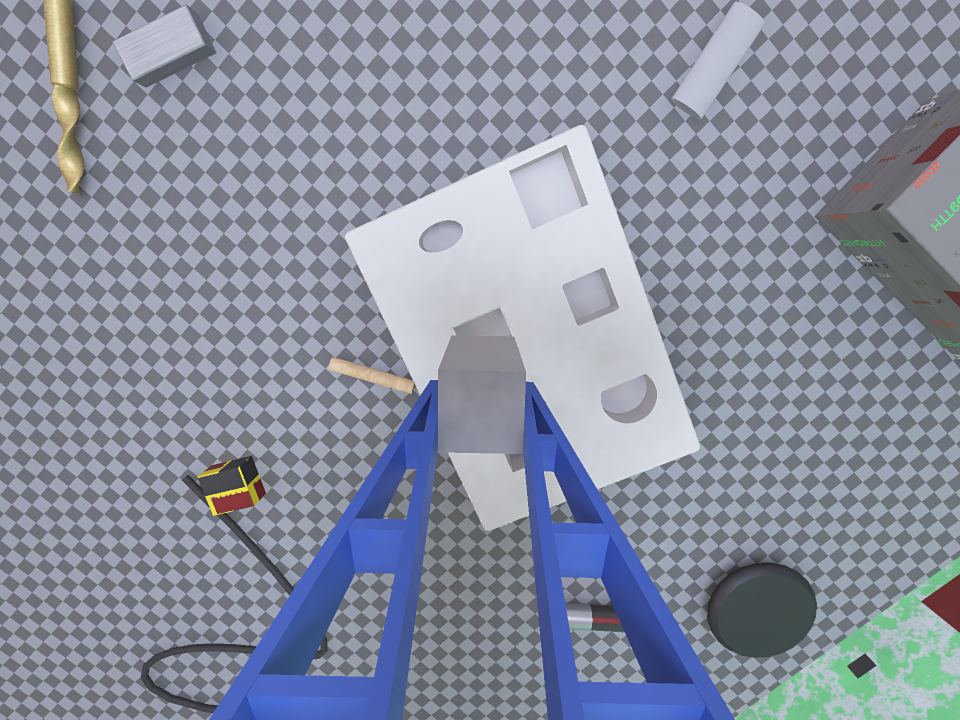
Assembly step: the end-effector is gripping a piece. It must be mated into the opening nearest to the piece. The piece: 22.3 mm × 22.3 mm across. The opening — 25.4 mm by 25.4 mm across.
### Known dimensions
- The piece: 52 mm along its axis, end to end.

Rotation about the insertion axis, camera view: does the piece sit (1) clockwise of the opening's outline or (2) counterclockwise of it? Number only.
1
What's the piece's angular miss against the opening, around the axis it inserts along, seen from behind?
24 degrees clockwise
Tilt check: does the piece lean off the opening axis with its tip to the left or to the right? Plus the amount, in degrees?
0 degrees
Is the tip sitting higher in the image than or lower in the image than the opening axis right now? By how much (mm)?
higher, 3.7 mm
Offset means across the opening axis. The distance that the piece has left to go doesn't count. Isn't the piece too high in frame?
Yes
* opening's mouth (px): [486, 341]
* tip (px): [482, 366]
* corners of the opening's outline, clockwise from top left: [453, 328], [500, 307], [519, 354], [473, 373]
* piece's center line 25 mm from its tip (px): [481, 385]
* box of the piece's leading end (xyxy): [451, 335, 514, 396]
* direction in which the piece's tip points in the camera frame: [0.01, -0.22, 0.98]
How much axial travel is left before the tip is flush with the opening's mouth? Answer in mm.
Can't tell exactly when looking along the axis: roughly 54 to 79 mm. A side view would settle it.
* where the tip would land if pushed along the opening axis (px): [482, 333]
